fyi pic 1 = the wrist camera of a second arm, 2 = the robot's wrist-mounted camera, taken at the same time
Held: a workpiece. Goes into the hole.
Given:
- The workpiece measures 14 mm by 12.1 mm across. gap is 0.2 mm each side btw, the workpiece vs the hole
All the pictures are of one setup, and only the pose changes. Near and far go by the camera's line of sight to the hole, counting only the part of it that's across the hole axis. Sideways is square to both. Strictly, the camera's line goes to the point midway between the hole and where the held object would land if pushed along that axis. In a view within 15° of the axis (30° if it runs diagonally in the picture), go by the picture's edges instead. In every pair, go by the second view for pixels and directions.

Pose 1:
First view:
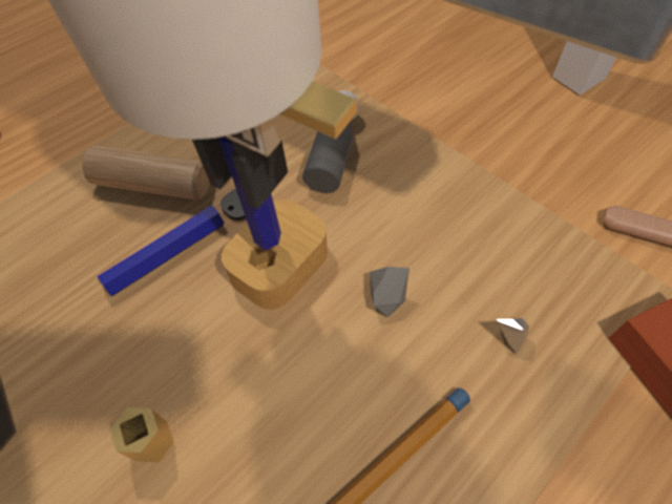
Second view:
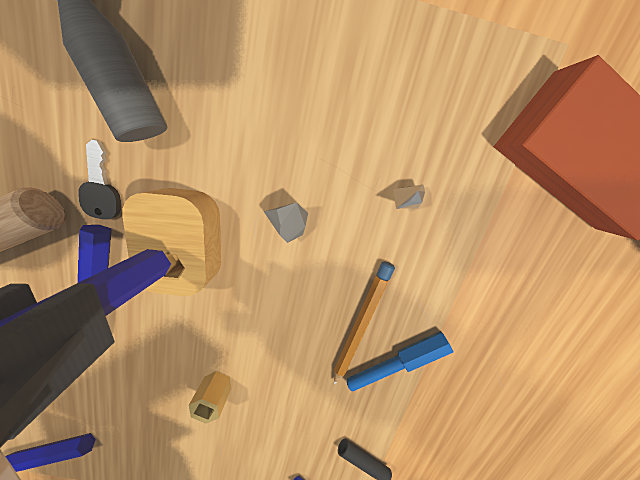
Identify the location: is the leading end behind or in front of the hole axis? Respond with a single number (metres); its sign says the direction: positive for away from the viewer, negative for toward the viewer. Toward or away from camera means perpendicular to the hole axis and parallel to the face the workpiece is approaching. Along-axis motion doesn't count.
-0.0038
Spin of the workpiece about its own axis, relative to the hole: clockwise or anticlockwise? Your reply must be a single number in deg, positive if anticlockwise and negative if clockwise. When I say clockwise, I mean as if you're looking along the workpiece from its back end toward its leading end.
0
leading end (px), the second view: (156, 262)

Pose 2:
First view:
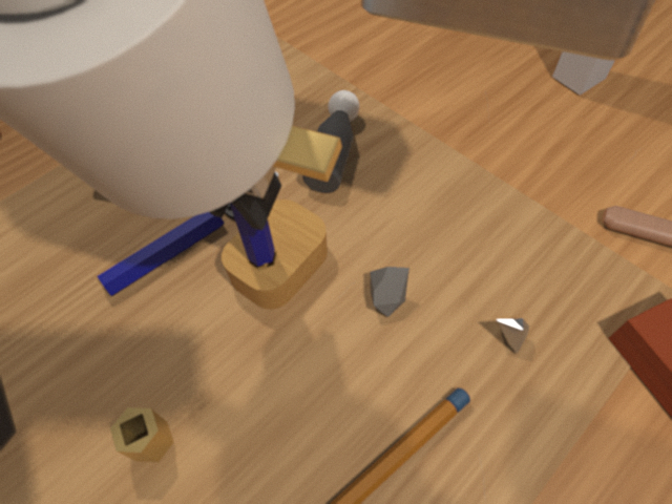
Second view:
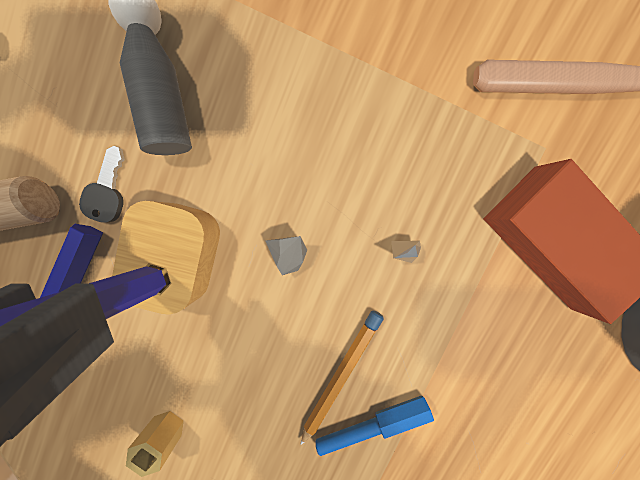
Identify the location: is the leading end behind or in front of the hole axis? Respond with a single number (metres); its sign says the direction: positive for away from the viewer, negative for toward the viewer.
0.0000
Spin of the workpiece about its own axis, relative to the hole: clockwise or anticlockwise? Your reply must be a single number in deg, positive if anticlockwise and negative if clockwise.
0
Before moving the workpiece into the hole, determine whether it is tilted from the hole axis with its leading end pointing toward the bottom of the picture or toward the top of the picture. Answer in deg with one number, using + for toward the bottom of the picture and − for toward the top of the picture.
0
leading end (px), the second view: (151, 280)

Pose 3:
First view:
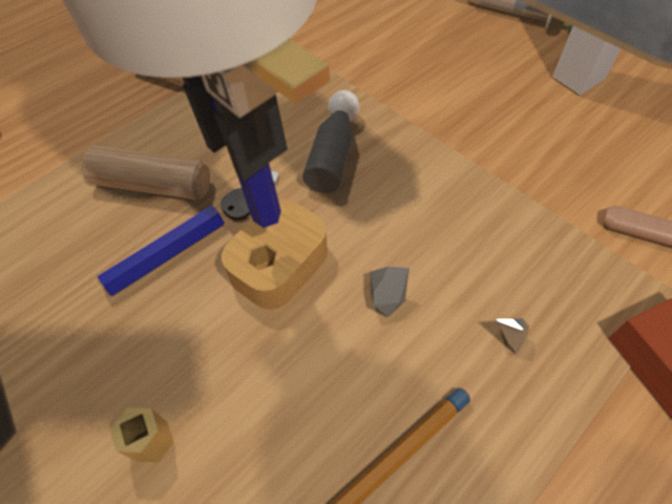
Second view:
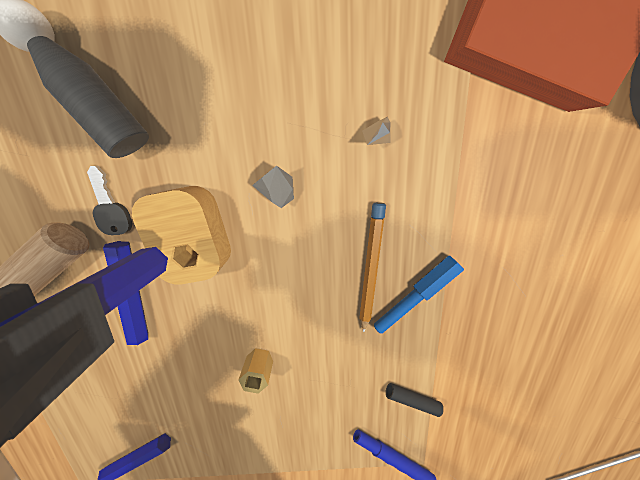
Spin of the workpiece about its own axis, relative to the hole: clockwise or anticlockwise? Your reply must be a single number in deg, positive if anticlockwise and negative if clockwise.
-1
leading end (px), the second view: (154, 259)

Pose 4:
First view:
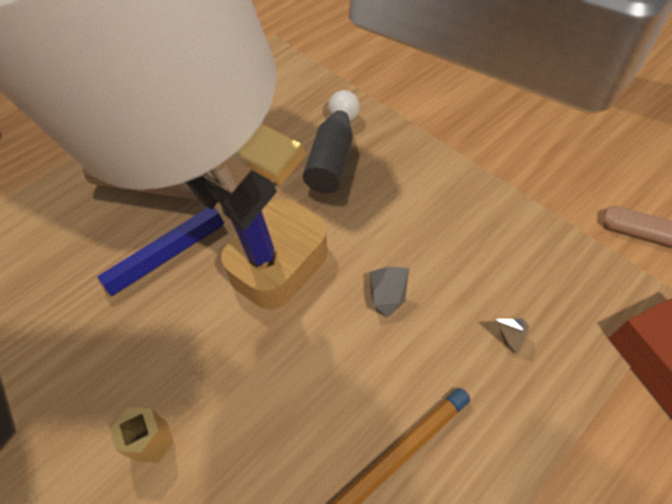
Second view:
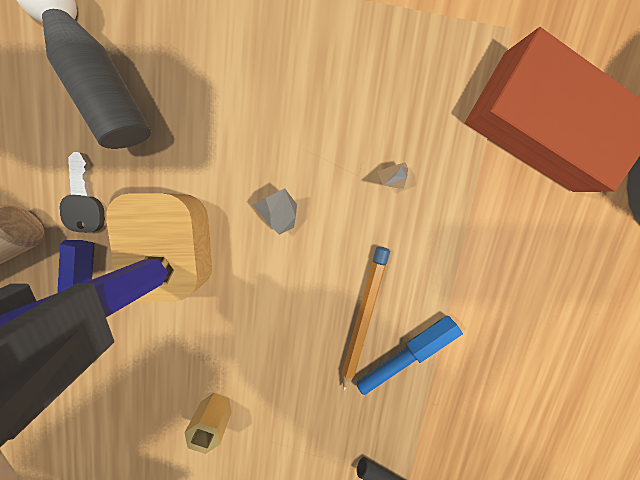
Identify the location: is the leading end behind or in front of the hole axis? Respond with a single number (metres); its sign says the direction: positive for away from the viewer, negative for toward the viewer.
0.0000
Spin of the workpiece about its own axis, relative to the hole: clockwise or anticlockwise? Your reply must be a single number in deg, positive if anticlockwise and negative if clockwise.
0
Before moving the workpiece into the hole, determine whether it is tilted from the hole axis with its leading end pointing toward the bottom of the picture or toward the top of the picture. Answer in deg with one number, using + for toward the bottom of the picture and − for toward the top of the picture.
0
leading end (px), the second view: (153, 272)

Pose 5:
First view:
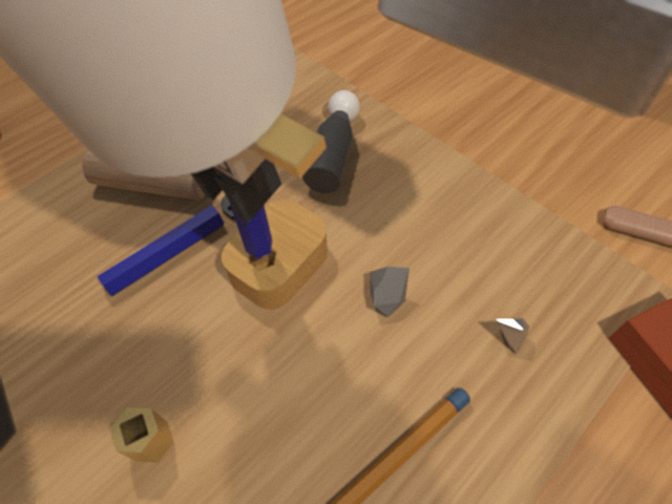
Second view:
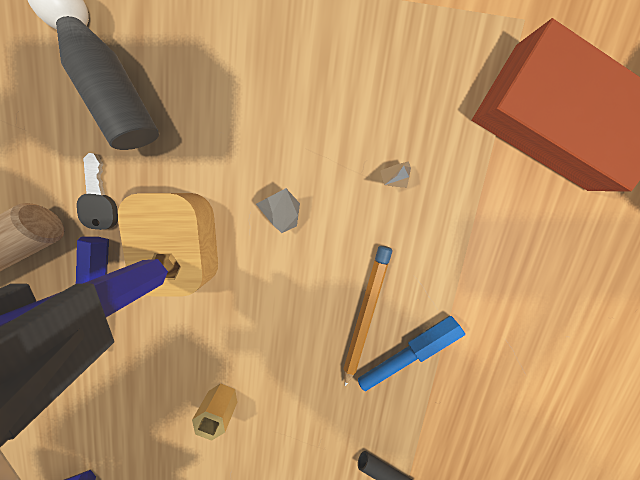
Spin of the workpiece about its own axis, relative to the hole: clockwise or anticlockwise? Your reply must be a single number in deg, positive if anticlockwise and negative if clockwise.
4
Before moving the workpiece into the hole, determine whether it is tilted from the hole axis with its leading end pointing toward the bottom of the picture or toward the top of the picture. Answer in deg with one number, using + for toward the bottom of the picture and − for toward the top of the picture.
0
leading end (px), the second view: (153, 272)

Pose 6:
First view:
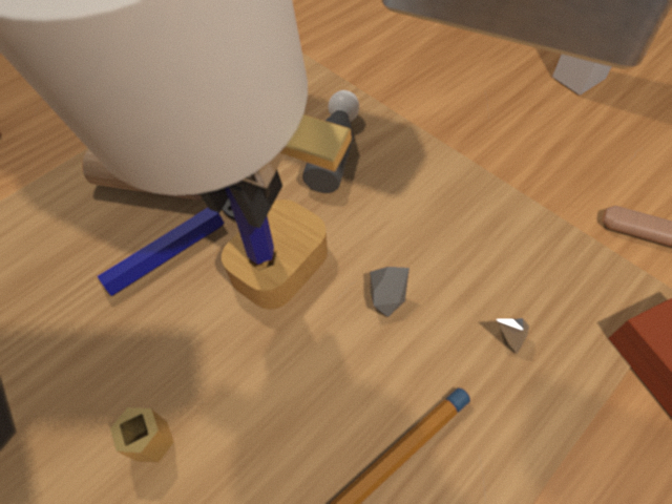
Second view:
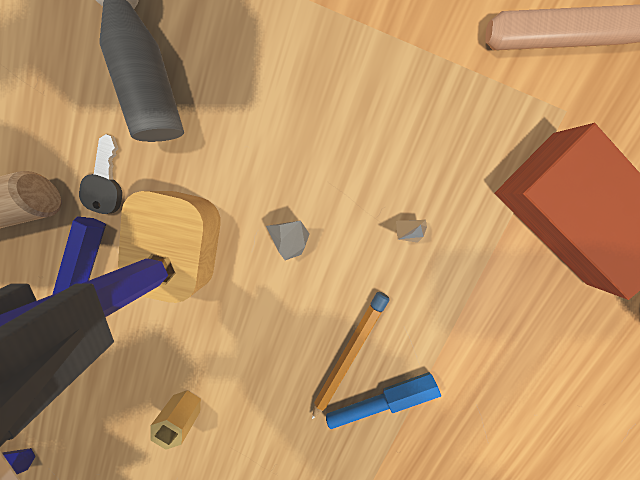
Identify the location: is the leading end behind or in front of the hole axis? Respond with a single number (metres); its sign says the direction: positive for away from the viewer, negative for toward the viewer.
0.0000
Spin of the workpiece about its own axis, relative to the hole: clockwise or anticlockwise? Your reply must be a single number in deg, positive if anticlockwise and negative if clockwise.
0
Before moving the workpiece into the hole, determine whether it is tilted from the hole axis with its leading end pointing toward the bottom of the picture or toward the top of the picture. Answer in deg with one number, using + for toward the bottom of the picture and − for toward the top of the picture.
0
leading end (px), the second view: (153, 272)
